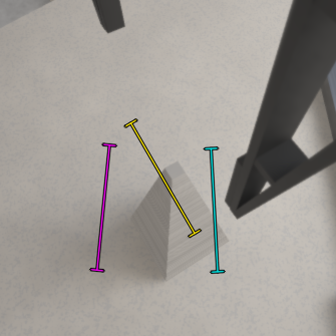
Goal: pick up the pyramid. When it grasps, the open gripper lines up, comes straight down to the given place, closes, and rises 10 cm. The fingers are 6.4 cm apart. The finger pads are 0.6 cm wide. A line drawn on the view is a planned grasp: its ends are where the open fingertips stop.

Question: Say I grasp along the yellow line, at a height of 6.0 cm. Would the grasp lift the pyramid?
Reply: Yes
